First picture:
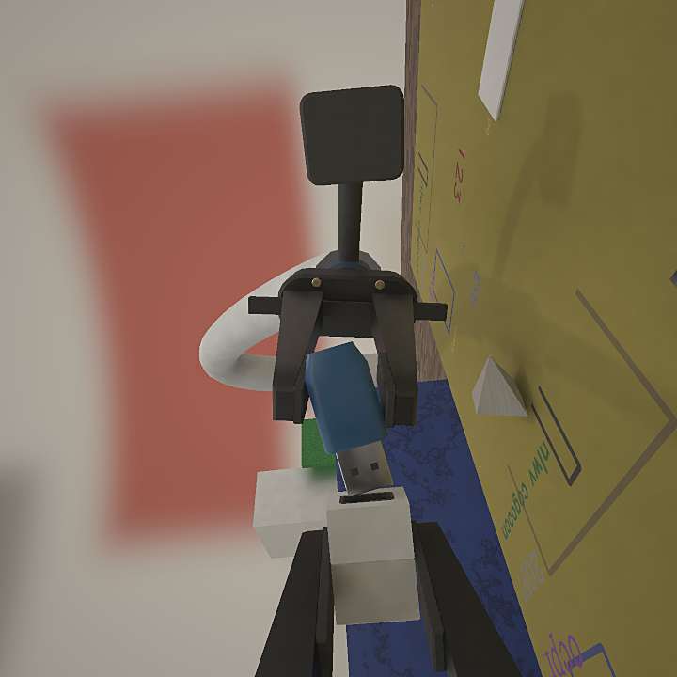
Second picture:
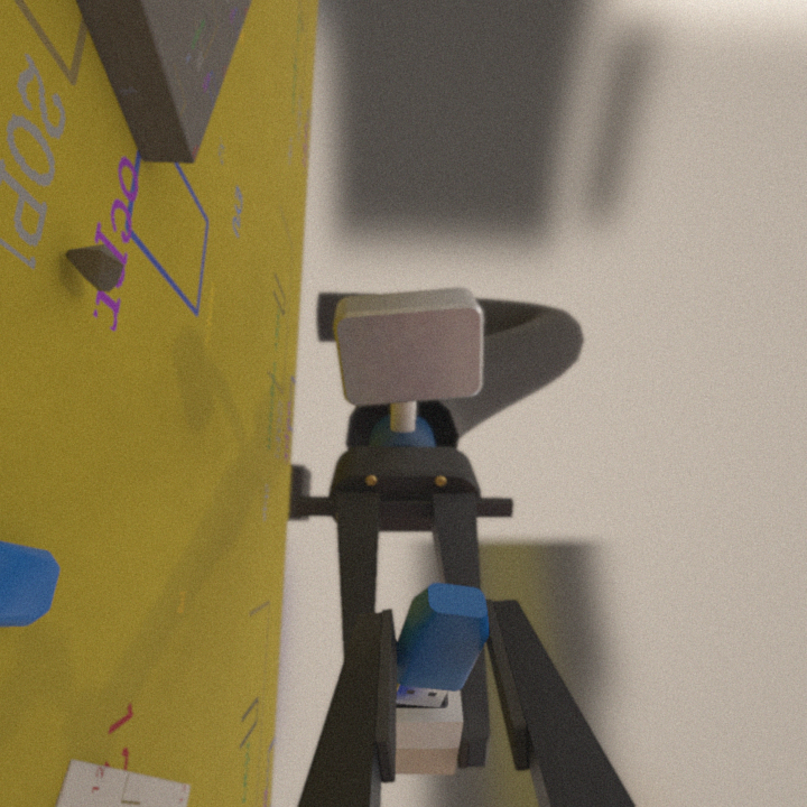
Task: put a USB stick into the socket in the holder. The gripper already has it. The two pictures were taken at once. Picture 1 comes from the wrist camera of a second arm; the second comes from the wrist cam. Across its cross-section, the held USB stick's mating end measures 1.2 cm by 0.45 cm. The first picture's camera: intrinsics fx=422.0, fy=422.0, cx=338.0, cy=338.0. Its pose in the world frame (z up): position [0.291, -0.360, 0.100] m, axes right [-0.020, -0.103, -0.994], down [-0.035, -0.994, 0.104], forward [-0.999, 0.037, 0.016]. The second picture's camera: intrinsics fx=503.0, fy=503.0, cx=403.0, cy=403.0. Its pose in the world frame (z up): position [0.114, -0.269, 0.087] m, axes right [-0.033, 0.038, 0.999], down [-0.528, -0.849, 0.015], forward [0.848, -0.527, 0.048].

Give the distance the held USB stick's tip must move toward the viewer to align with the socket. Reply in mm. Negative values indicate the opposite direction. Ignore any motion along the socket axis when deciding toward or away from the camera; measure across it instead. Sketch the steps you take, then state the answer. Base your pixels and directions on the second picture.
The second picture: tip at x=415, y=696, socket at x=420, y=695
The first picture: tip at x=370, y=488, socket at x=366, y=497
Let g be the gap along the axis, d the offset away from the second picture's camera, and s the offset to the right in the second picture
s ≈ -1.1 mm
In the second picture it looks -0.3 mm out along the axis: 0.47 g + 0.88 d + 0.01 s = -0.3
In the first picture it looks 2.2 mm out along the axis: 0.95 g - 0.32 d + 0.04 s = 2.2
Solving: g = 1.9 mm, d = -1.3 mm
Answer: -1.3

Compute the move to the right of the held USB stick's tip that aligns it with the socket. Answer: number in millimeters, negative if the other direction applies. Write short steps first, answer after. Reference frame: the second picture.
Tip at x=415, y=696, socket at x=420, y=695
Gap along the axis ≈ 1.9 mm
Pushed straight in, it lands at x=415, y=700
Its miss has a component of 4.5 px to the left
Scale that way ≈ 4.03 px/mm
Offset = 4.5 / 4.03 = 1.1 mm
Answer: 1.1

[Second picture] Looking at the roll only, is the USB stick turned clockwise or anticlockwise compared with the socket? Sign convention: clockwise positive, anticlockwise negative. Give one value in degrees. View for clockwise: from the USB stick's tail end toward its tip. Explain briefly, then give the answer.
Across its tip, its midline runs from x=391, y=693 to x=439, y=698
Matched to the socket, that would run from x=391, y=693 to x=439, y=698
So it's rolled about 0°
Answer: 0

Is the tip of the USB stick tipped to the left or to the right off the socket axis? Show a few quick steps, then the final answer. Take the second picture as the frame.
Tip at x=415, y=696
30 mm back along its center line: x=447, y=622
If it were straight, that would be at x=420, y=620
The difference has a component of 26.9 px to the right
At about 4.68 px/mm, that's 26.9 / 4.68 = 5.7 mm
Its tail end leans asin(5.7 / 30) = 11° that way, so its tip points to the left
Answer: Left
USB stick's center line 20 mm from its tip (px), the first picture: x=348, y=413
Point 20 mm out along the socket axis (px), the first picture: x=359, y=419
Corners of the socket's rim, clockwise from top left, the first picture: x=343, y=496, x=389, y=492, x=391, y=498, x=342, y=502
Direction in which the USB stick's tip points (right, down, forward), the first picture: [0.28, 0.96, -0.05]
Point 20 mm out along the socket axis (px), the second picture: x=423, y=647
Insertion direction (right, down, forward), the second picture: [-0.03, 0.85, 0.53]
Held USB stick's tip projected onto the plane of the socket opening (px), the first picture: x=371, y=495

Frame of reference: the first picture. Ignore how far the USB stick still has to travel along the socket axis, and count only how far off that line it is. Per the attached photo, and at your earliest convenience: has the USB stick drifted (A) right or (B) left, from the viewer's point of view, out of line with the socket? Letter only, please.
A

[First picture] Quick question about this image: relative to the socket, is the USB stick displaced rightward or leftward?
It's displaced rightward.
